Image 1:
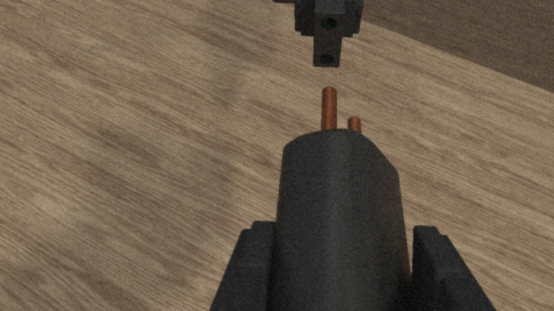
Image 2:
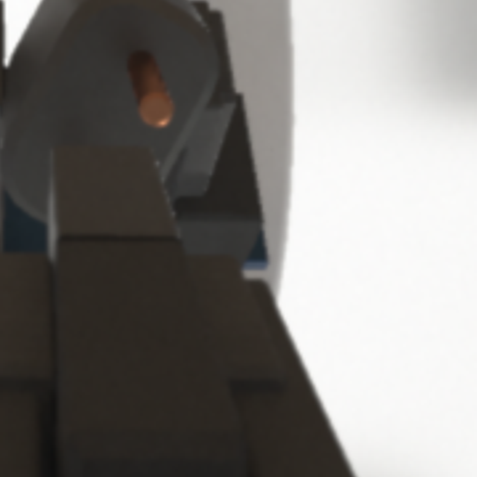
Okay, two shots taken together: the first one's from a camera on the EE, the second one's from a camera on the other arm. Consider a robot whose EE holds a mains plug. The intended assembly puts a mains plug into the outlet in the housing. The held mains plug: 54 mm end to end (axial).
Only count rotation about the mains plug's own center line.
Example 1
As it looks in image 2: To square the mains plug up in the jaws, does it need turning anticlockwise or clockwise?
Anticlockwise

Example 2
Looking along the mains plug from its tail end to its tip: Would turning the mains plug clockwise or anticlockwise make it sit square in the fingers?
Clockwise

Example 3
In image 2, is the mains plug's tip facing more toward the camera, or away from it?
Toward
